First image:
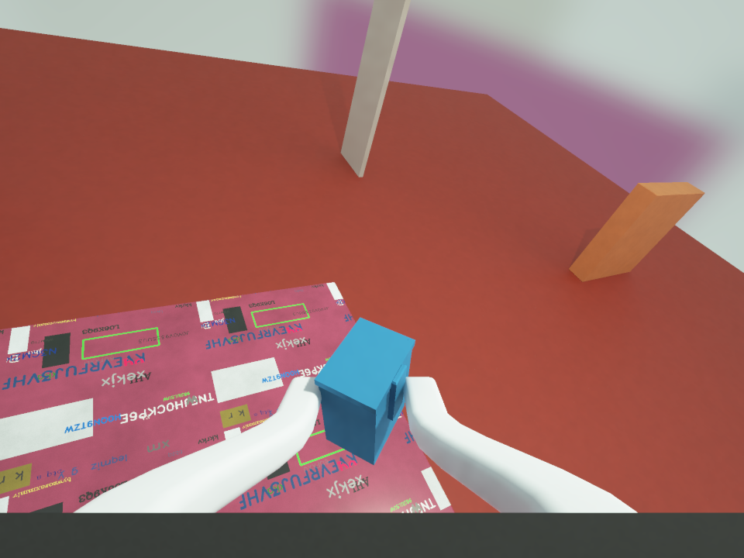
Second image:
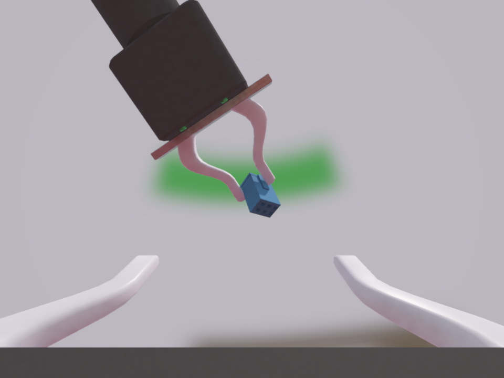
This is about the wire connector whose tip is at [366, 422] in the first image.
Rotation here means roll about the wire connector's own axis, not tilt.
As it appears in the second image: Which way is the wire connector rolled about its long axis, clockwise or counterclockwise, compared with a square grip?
counterclockwise
